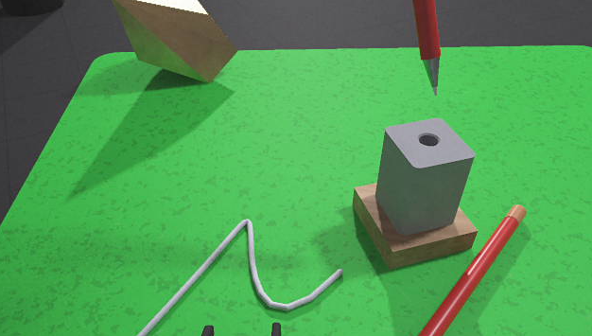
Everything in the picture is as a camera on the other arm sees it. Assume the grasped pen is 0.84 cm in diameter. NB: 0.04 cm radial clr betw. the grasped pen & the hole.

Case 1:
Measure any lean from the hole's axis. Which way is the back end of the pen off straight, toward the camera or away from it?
Away from the camera, by 16.7°.

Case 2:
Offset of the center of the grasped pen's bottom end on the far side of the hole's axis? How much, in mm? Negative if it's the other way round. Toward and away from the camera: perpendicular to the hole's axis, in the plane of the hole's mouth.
-3

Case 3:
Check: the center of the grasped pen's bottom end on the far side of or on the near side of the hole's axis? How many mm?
3 mm to the near side

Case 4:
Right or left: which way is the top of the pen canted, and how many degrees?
Left, 19.9 degrees
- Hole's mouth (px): [428, 139]
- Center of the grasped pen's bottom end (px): [435, 95]
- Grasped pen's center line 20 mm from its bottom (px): [429, 47]
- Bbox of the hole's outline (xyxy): [419, 133, 438, 145]
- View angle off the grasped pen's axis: 78.6°
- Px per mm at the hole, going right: 2.2
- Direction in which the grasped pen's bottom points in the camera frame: [0.23, 0.90, 0.37]
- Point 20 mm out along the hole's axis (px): [437, 101]
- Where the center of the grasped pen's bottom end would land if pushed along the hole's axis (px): [425, 143]
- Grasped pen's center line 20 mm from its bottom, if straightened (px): [446, 51]
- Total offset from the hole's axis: 4 mm
